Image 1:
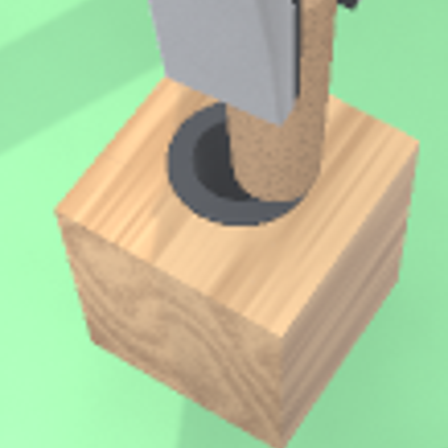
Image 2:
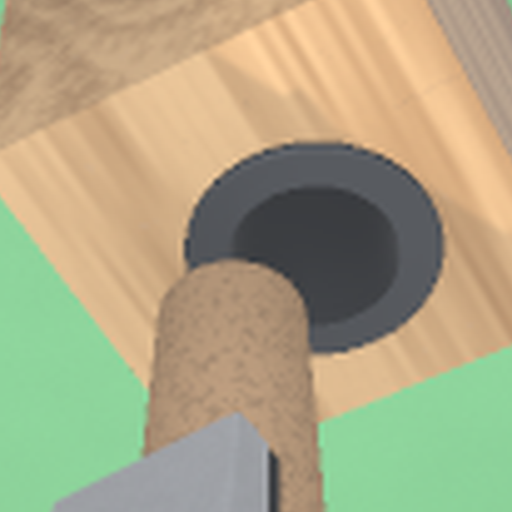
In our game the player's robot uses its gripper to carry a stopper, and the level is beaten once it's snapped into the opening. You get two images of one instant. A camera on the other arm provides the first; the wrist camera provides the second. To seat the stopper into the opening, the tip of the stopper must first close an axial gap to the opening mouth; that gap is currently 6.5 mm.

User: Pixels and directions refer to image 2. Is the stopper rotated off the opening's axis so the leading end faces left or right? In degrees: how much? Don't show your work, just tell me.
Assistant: 0°
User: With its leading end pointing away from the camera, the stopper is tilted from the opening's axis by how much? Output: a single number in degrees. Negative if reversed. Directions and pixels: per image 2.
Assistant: 0
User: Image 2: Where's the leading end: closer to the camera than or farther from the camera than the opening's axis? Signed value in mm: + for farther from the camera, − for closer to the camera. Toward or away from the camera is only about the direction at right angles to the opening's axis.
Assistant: 2
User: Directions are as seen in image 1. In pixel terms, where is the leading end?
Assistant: [277, 164]
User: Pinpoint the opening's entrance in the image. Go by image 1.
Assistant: [241, 158]
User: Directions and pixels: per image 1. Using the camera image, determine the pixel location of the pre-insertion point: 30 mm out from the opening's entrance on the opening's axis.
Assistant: [235, 37]
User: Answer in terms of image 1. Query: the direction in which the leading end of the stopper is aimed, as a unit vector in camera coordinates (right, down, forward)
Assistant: [-0.03, 0.43, 0.90]
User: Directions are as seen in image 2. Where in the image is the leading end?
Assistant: [232, 321]
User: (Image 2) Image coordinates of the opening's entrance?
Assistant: [314, 257]
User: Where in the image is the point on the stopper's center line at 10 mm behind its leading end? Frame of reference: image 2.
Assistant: [231, 392]
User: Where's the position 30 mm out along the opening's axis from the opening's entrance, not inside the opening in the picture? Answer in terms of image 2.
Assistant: [324, 479]
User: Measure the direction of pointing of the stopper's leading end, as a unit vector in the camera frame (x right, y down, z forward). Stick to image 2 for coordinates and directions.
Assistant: [0.00, -0.65, 0.76]
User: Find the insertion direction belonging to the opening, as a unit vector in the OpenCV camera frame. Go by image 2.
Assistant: [0.00, -0.65, 0.76]
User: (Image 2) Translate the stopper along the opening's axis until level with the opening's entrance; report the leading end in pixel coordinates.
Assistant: [232, 278]
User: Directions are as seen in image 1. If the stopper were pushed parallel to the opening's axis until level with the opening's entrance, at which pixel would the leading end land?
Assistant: [277, 187]
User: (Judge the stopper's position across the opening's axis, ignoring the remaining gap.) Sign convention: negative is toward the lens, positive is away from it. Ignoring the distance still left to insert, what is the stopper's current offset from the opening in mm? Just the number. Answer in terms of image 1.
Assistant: -6
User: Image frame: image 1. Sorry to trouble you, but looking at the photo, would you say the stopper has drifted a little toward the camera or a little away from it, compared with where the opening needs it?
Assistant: toward
